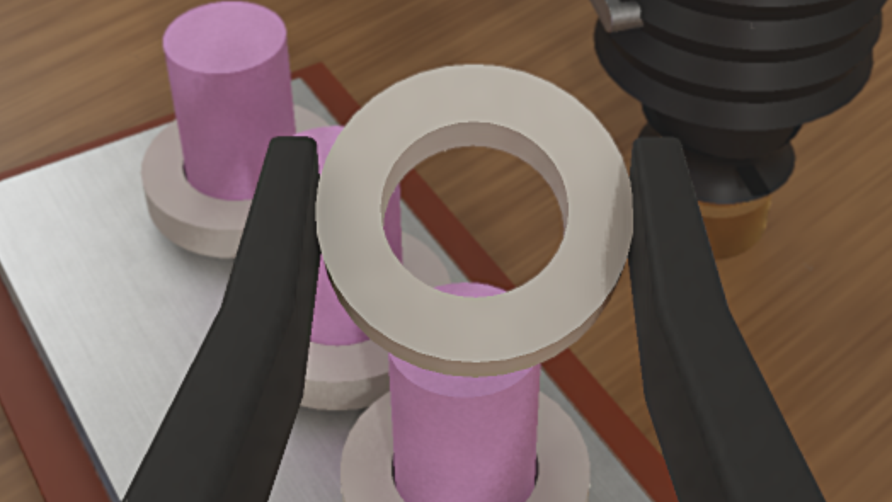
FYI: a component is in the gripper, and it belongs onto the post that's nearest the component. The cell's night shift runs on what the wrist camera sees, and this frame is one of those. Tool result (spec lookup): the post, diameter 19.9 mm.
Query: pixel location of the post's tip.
[464, 337]
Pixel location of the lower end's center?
[473, 228]
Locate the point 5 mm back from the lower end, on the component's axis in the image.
[474, 213]
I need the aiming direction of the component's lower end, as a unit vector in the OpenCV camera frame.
[0.01, 0.35, 0.94]
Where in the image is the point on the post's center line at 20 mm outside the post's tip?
[464, 224]
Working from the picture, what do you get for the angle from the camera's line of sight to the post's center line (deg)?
42 degrees
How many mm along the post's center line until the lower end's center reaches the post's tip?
24 mm
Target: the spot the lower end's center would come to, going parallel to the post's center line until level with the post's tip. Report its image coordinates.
[473, 364]
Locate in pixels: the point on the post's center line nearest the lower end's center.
[464, 202]
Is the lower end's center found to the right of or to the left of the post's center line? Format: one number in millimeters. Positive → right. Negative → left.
1
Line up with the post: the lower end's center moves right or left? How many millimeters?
Left, 1 mm
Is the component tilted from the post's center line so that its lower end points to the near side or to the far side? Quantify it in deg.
Far side, 27 degrees
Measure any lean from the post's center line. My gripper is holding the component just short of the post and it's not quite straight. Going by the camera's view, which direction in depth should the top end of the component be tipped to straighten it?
Away from the camera
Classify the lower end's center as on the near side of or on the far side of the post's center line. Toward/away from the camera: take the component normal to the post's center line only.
Near side
